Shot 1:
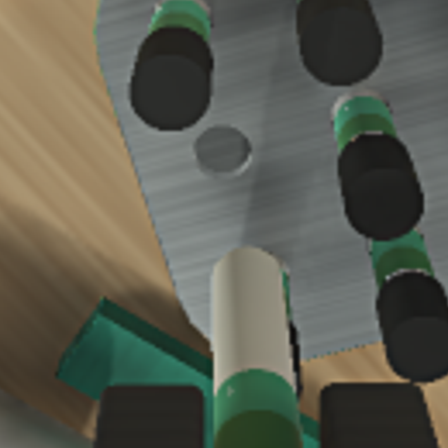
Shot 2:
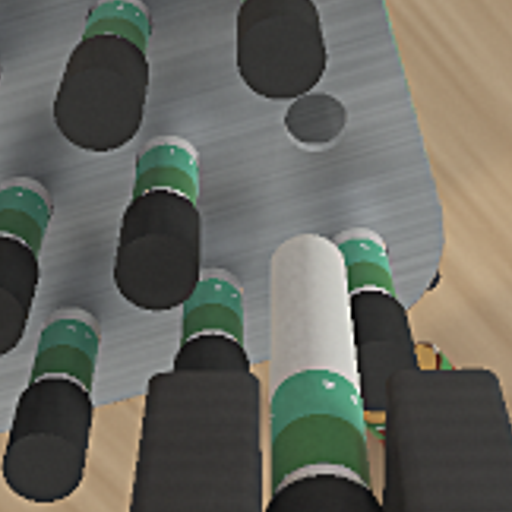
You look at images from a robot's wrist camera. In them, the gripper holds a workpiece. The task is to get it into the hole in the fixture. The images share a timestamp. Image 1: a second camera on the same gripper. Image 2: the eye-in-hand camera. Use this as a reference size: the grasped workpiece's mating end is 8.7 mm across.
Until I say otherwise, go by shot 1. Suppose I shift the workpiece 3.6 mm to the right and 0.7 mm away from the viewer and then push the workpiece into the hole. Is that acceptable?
Not yet. That move goes the wrong way. Move the workpiece 3.6 mm to the left and 0.7 mm away from the viewer. Then slide it straight in.
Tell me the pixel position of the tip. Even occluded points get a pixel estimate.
(246, 274)
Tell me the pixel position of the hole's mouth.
(222, 152)
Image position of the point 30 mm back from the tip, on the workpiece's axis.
(256, 416)
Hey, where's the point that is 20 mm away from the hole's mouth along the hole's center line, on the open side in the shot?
(220, 207)
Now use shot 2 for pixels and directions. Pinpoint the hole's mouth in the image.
(316, 122)
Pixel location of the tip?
(307, 264)
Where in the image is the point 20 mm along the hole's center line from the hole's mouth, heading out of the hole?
(325, 181)
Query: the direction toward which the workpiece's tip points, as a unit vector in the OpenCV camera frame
[-0.01, -0.30, 0.95]
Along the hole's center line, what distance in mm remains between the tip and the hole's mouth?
40.8 mm
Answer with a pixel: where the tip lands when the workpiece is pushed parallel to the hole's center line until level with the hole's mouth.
(291, 127)
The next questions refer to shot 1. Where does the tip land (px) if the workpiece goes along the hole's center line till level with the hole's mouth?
(245, 149)
